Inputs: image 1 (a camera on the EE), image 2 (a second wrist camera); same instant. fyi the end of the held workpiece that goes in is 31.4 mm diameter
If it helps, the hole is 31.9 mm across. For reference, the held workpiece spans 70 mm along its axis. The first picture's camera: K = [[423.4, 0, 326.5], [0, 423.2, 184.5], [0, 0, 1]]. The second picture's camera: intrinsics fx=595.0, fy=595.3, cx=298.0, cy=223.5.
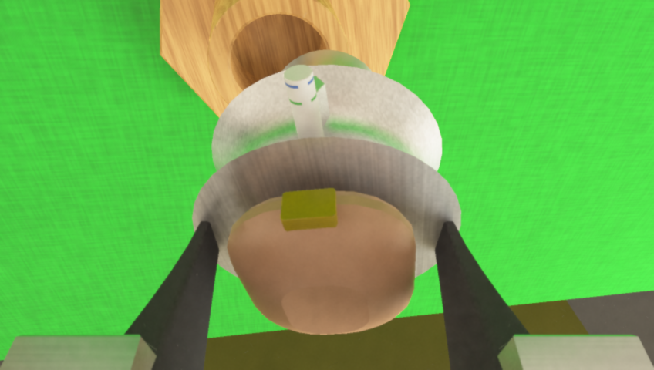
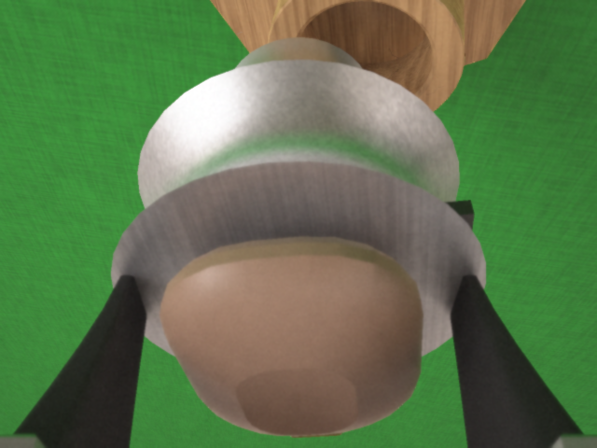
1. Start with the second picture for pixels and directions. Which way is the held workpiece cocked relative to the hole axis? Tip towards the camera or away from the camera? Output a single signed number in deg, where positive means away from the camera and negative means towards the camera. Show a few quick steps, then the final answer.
If it were straight, the held workpiece would be seen about 44° from end-on
It's seen about 36° from end-on
Its back end leans 44 - 36 = 8° towards the camera, so its tip points away from the camera
So: +8

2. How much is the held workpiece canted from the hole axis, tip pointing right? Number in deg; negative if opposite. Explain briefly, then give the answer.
Tip at [298, 99]
50 mm back along its center line: [298, 286]
If it were straight, that would be at [255, 303]
The difference has a component of 40.9 px right
At about 6.04 px/mm, that's 40.9 / 6.04 = 6.8 mm
Its back end leans asin(6.8 / 50) = 8° that way, so its tip points left
So: -8

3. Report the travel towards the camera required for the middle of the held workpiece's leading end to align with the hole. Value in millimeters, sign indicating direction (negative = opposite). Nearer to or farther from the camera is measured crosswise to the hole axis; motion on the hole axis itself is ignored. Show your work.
The second picture: tip at [298, 99], hole at [363, 63]
The first picture: tip at [326, 94], hole at [280, 64]
Let g be the gap along the axis, d the offset away from the second picture's camera, and s the offset to the right in the second picture
s ≈ -13.0 mm
In the second picture it looks 8.9 mm out along the axis: 0.64 g + 0.77 d + 0.05 s = 8.9
In the first picture it looks 10.2 mm out along the axis: 0.42 g - 0.9 d - 0.14 s = 10.2
Solving: g = 16.7 mm, d = -1.5 mm
So: -1.5

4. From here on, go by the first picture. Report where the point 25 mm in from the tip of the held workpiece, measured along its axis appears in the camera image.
[326, 150]

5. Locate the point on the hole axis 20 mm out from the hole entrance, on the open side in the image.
[284, 94]

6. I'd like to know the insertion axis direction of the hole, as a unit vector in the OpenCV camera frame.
[-0.15, -0.65, 0.75]

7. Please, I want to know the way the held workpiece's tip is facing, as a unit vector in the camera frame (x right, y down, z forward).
[0.00, -0.74, 0.67]

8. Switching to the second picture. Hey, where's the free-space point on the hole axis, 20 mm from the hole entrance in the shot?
[355, 124]

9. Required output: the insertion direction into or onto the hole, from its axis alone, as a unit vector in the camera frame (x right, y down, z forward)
[0.15, -0.81, 0.57]

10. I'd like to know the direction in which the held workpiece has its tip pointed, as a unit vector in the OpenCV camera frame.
[0.00, -0.74, 0.67]

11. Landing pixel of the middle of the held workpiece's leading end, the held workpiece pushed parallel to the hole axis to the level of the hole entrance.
[309, 49]

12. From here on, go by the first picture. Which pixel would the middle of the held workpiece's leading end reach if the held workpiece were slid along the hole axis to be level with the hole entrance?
[319, 69]
